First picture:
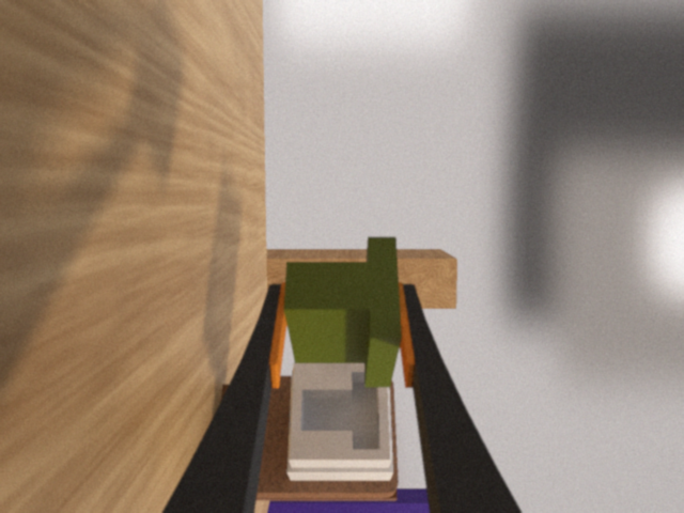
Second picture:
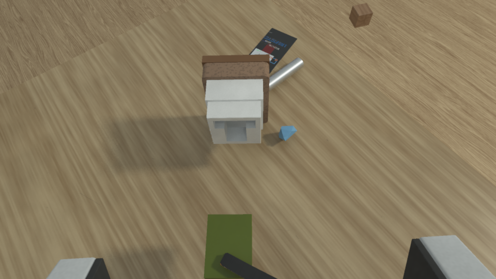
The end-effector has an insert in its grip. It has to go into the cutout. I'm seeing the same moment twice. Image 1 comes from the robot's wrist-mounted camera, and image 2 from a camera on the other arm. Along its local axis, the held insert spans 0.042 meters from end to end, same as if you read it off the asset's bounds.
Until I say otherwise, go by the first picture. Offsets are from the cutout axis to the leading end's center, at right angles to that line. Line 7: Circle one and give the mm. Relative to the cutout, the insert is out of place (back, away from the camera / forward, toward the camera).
Back, away from the camera, 1.2 mm

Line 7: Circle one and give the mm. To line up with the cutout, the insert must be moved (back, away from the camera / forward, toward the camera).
Forward, toward the camera, 1.2 mm

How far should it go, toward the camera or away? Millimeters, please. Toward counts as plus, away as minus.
+1.2 mm

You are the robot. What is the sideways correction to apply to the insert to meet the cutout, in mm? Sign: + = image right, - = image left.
-0.8 mm

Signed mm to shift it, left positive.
0.8 mm

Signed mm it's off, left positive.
-0.8 mm
